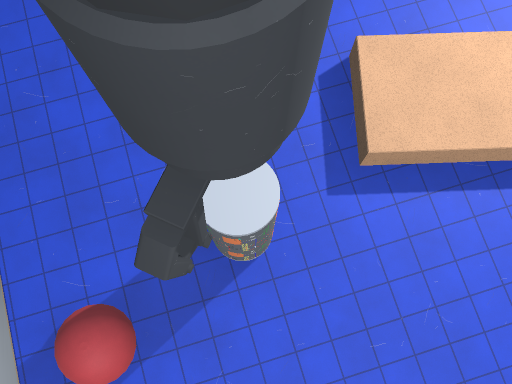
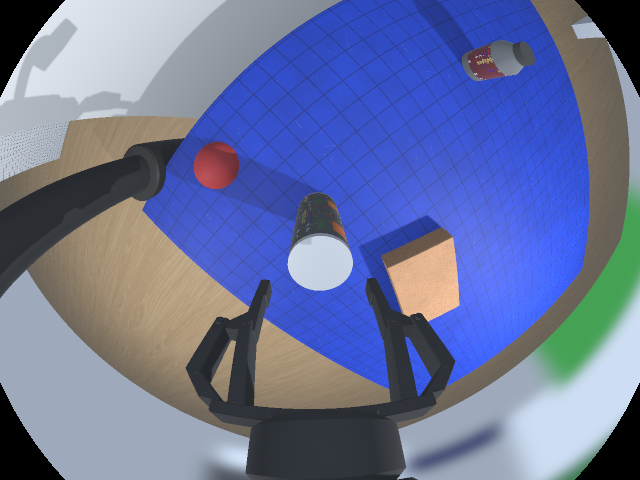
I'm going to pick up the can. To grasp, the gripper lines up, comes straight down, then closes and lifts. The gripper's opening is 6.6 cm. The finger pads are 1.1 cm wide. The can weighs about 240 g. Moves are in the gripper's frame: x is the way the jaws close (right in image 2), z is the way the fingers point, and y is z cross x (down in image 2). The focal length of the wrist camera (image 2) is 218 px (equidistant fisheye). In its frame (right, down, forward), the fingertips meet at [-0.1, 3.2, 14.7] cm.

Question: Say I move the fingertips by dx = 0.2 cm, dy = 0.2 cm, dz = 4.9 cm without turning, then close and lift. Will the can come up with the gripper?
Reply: Yes.

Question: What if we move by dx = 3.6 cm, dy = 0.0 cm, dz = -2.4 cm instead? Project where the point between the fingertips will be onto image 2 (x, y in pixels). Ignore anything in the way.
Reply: [378, 308]

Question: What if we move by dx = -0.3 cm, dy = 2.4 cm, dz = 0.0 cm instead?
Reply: [314, 311]

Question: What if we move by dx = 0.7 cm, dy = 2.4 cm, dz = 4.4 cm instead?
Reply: [325, 276]

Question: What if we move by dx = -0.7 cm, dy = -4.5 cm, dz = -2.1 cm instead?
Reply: [304, 242]

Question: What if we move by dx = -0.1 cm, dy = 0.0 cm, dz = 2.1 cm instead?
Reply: [316, 268]

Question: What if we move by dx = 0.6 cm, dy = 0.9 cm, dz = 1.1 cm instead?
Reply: [326, 286]

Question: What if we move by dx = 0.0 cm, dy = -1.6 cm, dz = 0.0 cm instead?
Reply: [318, 266]

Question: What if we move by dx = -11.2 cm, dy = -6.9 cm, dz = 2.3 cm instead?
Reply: [169, 188]
